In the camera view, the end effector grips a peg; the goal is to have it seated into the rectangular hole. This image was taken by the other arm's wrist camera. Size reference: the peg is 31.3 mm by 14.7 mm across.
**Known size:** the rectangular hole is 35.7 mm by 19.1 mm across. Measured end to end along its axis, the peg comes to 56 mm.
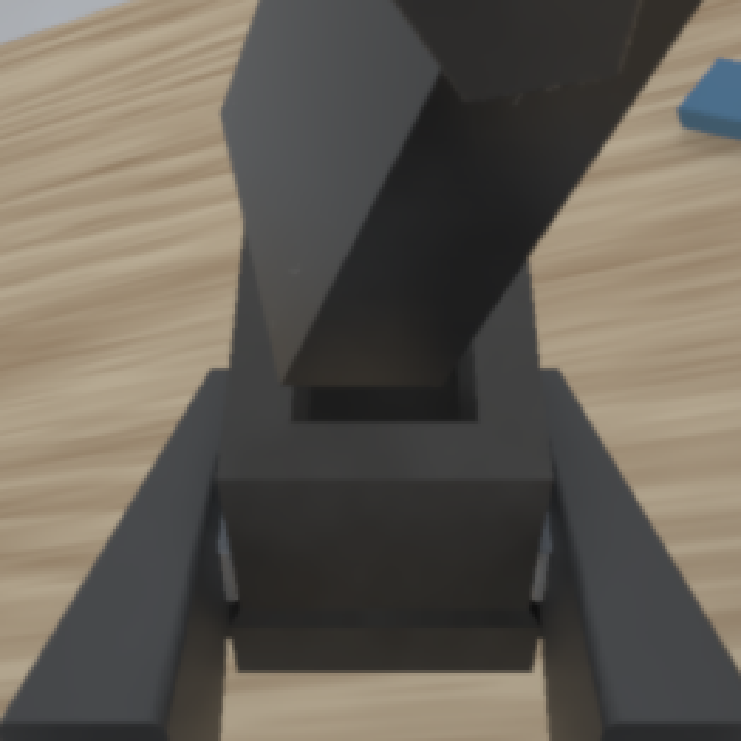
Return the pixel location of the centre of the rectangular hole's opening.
(384, 294)
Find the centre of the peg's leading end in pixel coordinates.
(325, 243)
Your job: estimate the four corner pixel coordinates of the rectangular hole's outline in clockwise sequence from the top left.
(305, 185), (464, 185), (478, 422), (290, 422)
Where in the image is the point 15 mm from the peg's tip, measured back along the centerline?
(382, 124)
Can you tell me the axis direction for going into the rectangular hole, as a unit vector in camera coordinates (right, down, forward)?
[0.00, 0.65, 0.76]
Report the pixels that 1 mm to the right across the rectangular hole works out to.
9.0
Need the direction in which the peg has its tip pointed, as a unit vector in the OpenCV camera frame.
[-0.35, 0.59, 0.73]
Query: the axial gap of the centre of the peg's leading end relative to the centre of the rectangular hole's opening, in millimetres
21.1 mm
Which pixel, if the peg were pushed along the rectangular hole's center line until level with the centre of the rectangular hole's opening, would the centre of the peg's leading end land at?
(332, 388)
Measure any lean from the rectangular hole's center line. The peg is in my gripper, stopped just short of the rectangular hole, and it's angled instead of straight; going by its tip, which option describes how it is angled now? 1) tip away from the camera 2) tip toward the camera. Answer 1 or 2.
1
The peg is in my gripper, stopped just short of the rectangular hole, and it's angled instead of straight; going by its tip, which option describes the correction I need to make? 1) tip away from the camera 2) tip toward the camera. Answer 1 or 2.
2
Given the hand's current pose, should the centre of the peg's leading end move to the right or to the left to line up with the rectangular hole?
right
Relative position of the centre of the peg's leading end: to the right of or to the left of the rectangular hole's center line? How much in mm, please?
left, 5.8 mm
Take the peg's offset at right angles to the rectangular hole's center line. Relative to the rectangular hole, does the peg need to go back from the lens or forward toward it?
Back from the lens, 13.2 mm.
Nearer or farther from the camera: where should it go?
farther
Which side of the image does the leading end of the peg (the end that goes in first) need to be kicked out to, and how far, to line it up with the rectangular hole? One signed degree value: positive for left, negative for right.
-20°
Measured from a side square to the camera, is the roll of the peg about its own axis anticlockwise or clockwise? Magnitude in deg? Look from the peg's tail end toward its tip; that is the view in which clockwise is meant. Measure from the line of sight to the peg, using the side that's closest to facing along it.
anticlockwise, 31°
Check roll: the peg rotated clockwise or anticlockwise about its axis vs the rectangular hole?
anticlockwise
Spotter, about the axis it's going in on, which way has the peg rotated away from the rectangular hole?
Counterclockwise
